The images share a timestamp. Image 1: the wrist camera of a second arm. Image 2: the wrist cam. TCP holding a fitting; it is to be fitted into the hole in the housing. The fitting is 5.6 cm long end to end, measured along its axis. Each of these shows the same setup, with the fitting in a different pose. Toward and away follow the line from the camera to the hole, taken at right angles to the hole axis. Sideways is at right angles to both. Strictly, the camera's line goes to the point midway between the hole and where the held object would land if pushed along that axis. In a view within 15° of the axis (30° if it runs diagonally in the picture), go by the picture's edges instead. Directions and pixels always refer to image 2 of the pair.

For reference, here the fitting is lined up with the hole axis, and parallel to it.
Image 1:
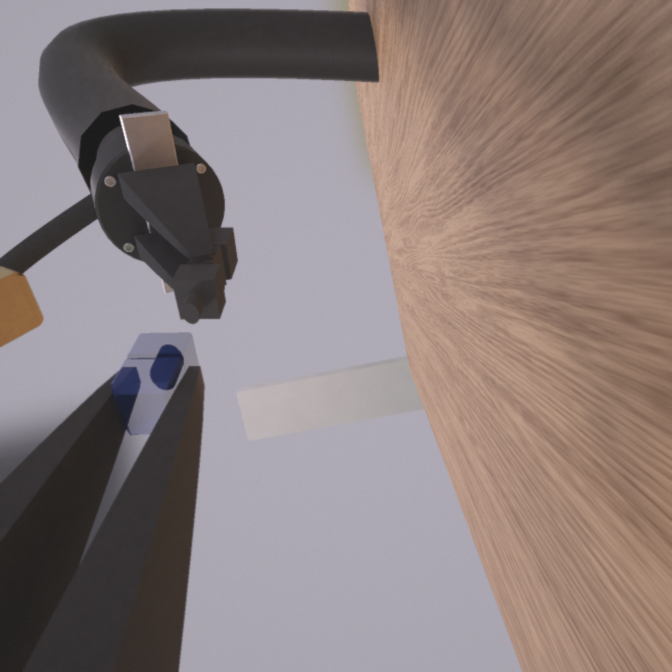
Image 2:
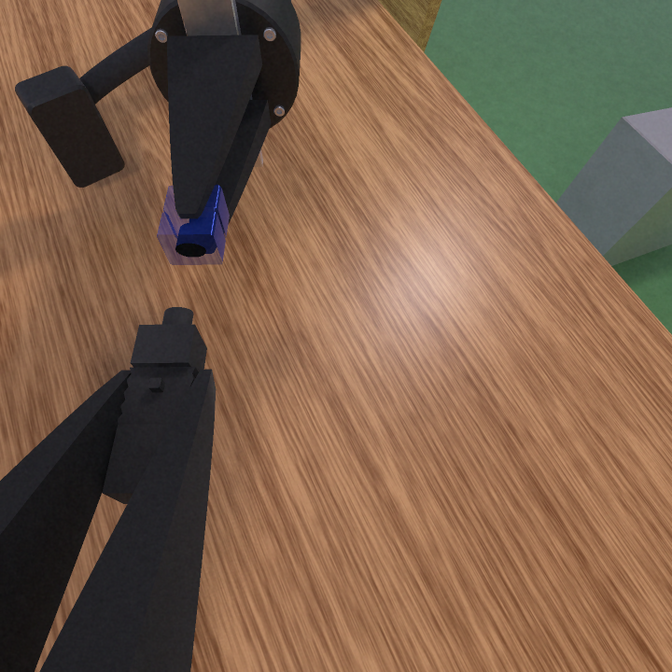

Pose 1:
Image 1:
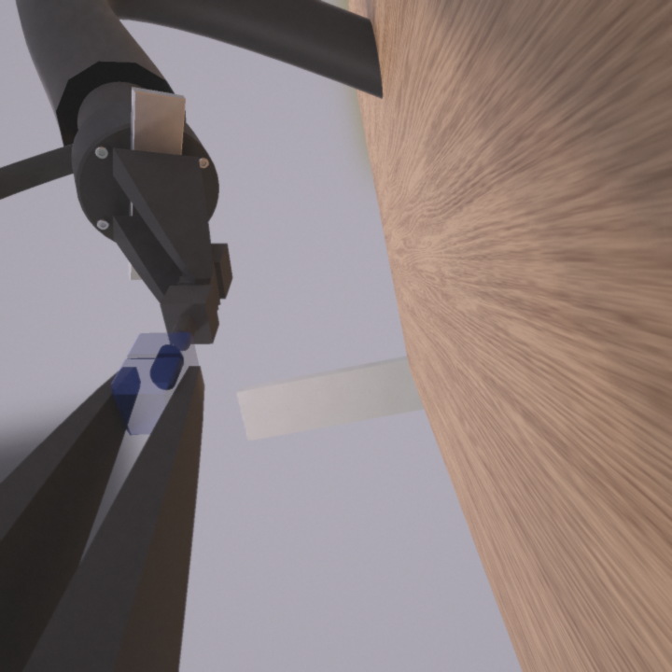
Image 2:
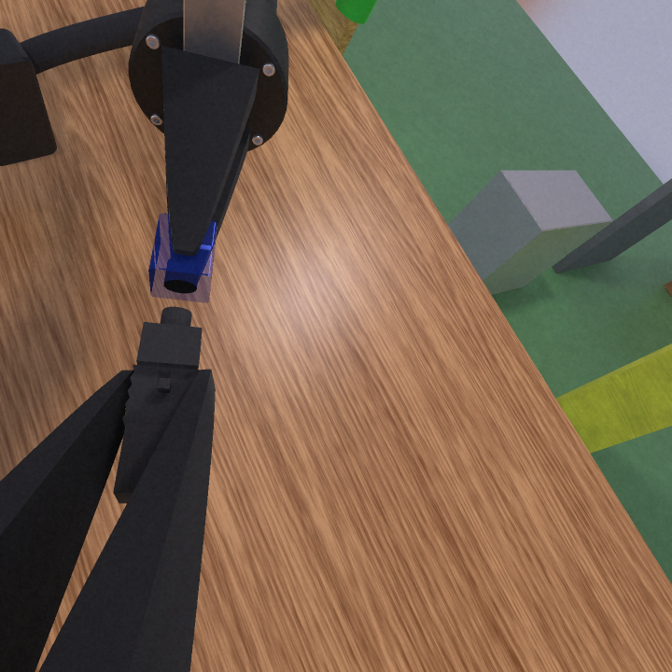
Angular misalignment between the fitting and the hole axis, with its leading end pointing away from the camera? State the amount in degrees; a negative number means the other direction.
0
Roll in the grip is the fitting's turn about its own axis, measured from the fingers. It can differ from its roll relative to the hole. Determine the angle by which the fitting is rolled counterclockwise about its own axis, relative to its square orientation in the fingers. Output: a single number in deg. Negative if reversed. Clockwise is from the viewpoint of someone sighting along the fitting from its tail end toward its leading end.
-16
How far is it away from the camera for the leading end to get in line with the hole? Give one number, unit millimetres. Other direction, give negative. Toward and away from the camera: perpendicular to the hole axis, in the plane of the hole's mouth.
-0.3
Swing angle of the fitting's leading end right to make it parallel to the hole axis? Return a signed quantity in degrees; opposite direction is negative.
0
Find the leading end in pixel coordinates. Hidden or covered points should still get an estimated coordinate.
(177, 311)

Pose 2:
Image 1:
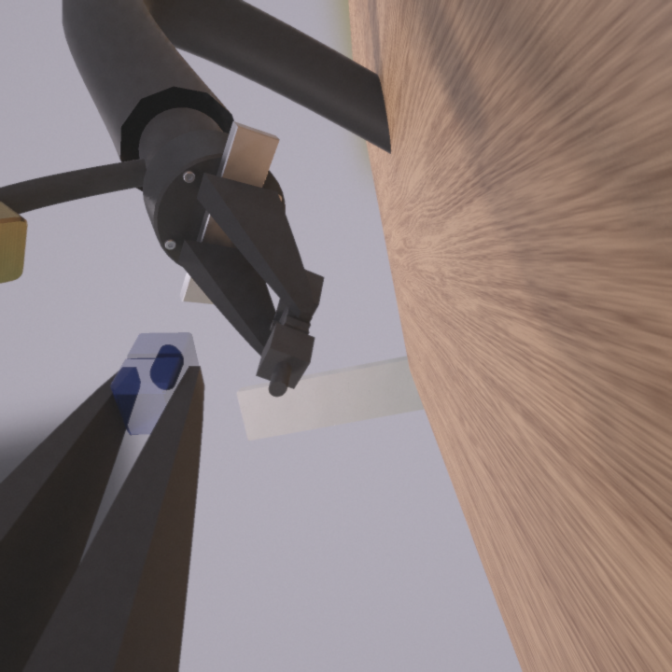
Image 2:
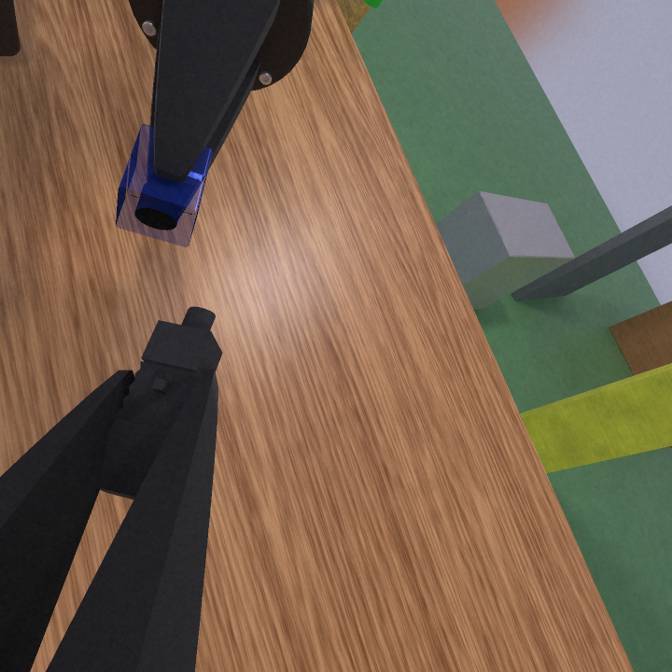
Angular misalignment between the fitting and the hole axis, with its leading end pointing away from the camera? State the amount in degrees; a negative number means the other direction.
-6
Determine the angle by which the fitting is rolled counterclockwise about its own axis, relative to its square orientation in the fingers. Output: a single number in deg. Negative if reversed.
0
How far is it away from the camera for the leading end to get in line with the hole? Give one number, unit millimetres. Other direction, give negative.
-30.1
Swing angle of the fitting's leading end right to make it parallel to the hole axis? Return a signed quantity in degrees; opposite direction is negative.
-9
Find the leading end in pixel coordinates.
(202, 312)

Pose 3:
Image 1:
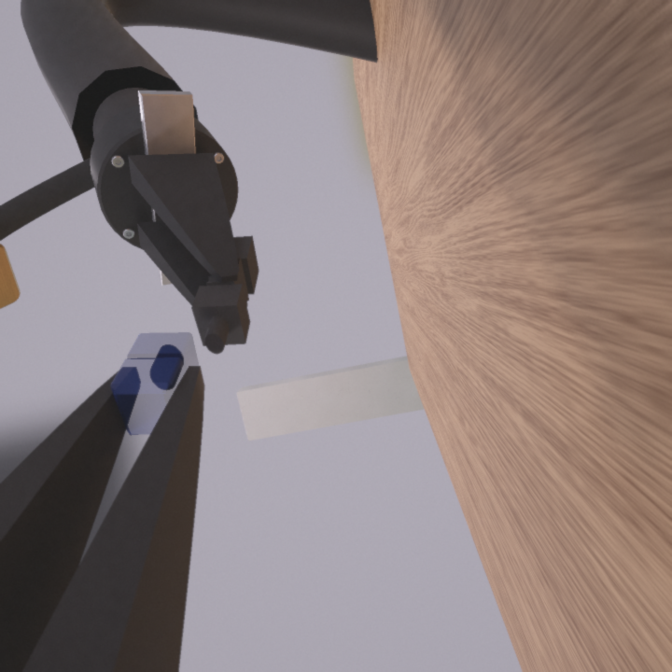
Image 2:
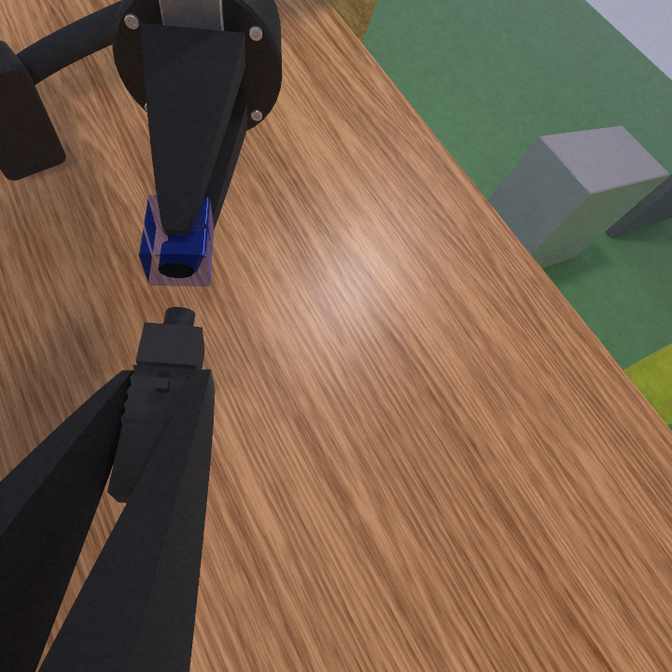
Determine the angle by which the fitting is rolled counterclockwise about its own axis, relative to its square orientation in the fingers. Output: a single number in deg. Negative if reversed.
-11
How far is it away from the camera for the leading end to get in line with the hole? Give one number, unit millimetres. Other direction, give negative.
-11.1
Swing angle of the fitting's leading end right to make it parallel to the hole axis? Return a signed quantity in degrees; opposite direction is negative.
-4
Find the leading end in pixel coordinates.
(180, 312)
